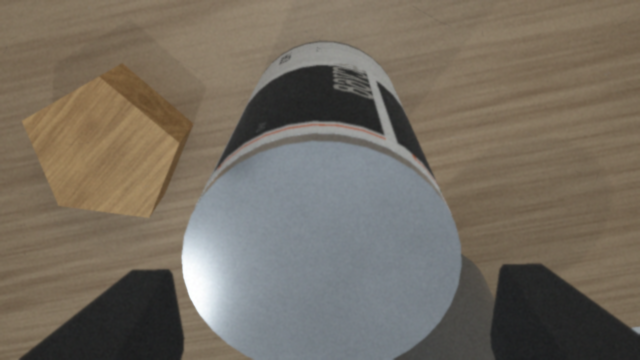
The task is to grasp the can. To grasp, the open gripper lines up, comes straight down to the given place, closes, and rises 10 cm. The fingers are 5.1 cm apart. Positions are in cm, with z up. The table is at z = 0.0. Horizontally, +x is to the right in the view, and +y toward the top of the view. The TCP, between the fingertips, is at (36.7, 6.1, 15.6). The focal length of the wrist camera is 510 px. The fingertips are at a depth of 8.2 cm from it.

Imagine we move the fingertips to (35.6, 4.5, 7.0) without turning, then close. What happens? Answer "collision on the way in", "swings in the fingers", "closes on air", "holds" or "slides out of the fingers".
collision on the way in

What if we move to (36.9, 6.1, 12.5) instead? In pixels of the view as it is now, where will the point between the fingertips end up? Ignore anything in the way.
(342, 211)

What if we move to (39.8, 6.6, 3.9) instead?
(415, 87)

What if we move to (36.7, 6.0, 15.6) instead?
(335, 309)

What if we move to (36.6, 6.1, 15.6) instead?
(325, 304)
